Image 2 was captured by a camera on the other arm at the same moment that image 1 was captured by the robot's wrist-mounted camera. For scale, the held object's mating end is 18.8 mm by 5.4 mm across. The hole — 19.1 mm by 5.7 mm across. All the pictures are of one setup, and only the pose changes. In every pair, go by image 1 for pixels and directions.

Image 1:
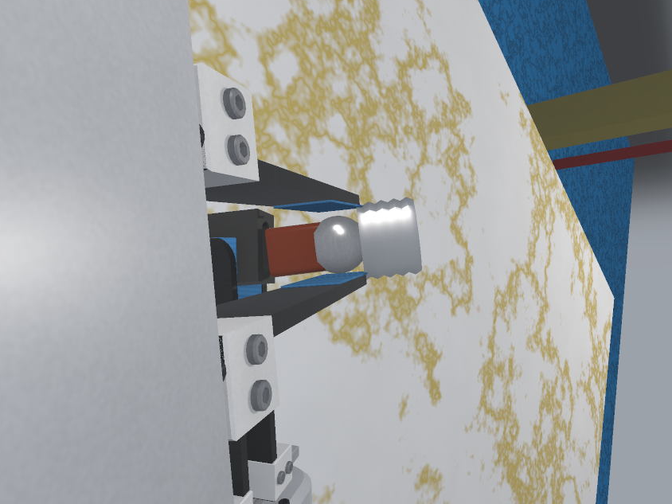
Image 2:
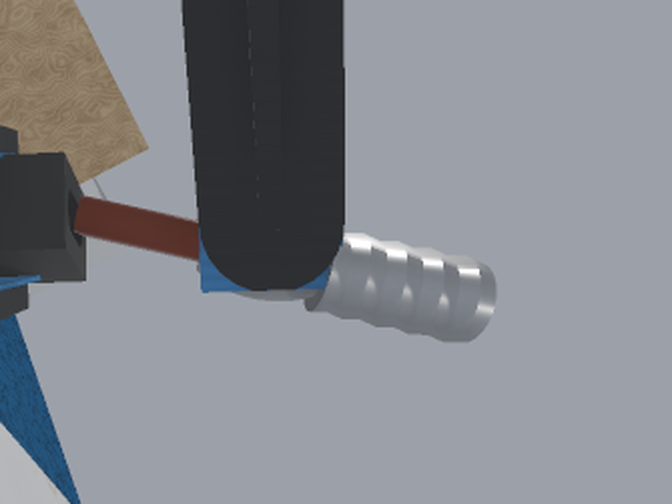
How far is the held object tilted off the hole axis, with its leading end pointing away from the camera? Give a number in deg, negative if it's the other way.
-15

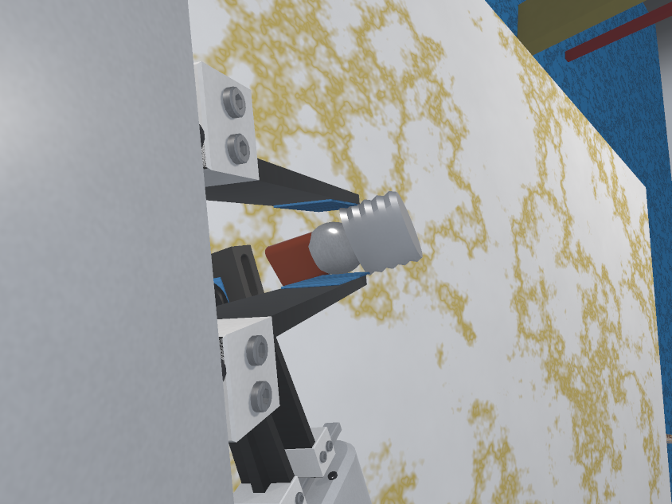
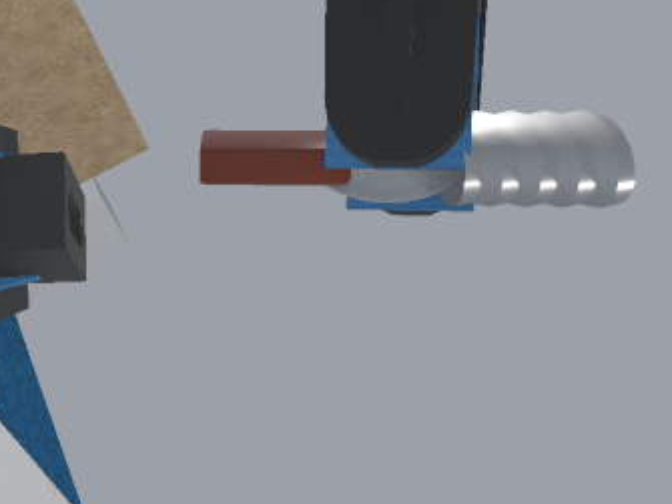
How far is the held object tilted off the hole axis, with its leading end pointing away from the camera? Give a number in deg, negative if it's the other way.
-3

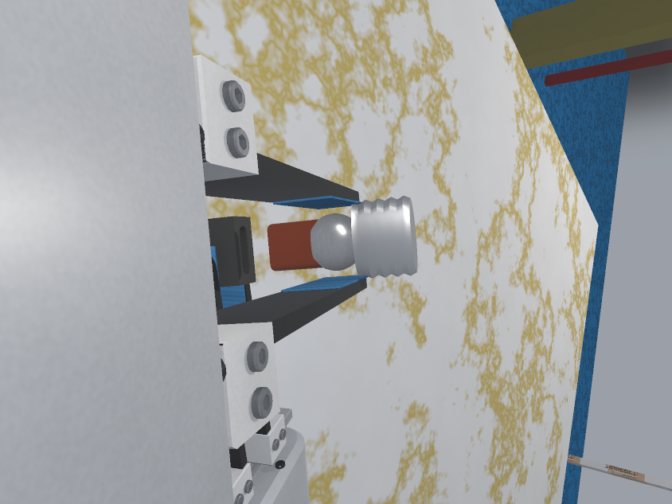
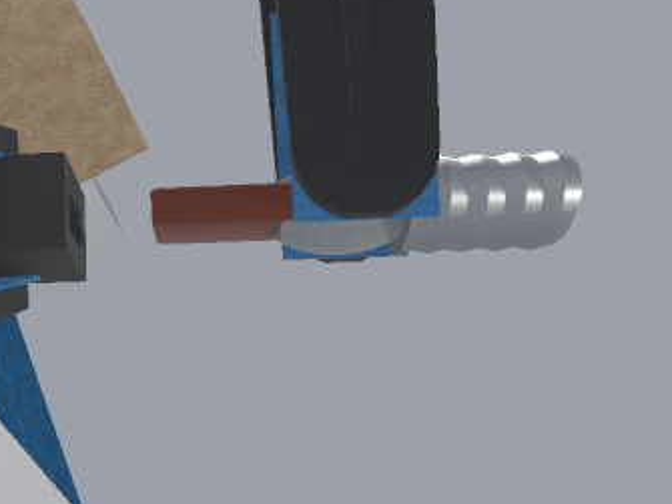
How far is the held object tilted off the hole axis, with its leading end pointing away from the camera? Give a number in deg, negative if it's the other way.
0

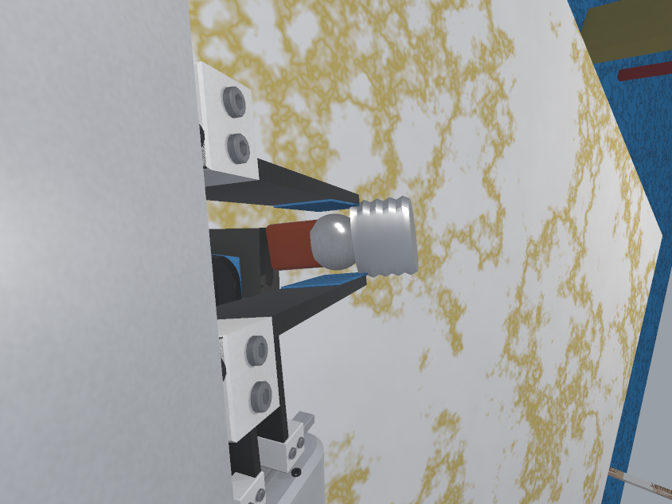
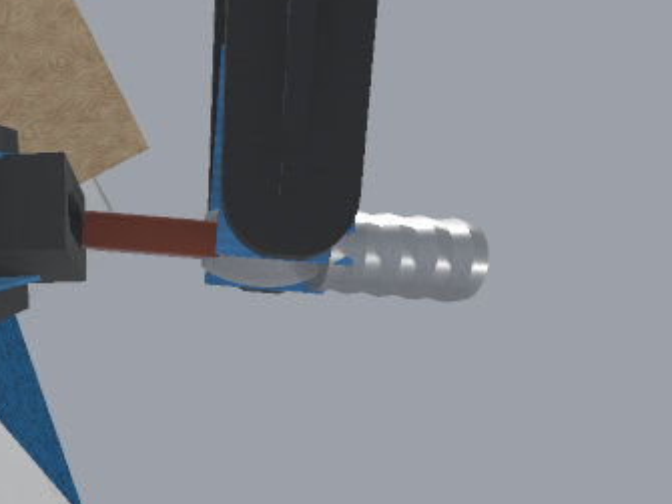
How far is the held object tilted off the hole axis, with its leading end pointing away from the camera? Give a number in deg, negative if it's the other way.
-6
